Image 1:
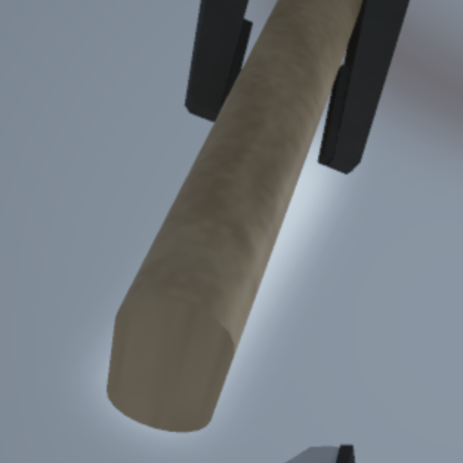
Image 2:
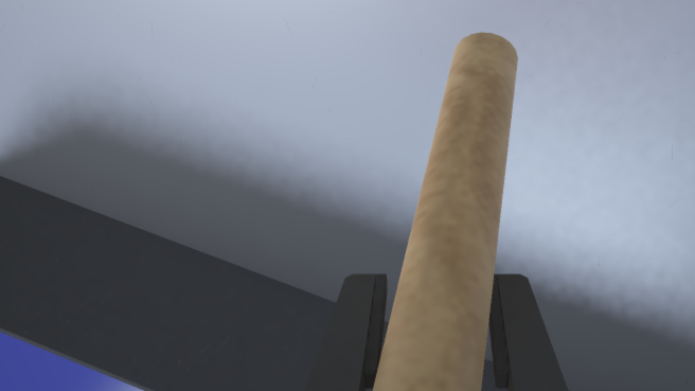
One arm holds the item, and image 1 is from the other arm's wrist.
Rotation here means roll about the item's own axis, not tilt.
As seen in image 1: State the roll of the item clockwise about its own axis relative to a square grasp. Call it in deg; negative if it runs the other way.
-7.8
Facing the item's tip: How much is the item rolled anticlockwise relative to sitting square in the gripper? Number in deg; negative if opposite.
7.8
